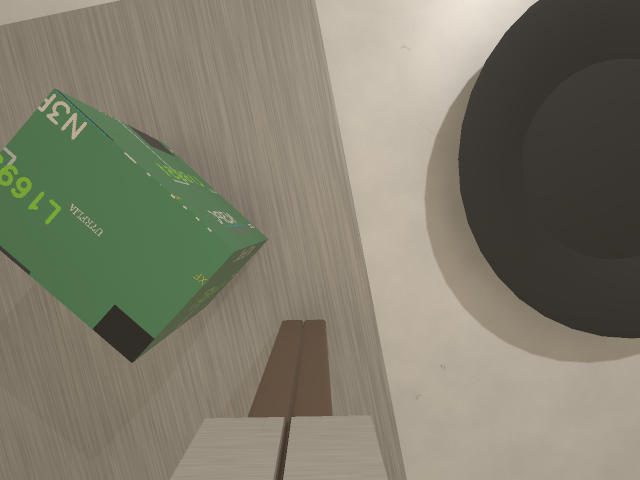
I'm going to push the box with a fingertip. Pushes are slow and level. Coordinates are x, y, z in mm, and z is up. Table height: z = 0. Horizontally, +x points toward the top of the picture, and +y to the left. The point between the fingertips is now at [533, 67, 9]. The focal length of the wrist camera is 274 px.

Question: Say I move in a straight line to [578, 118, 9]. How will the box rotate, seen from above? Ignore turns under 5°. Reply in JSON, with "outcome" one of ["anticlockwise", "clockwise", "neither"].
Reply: {"outcome": "neither"}
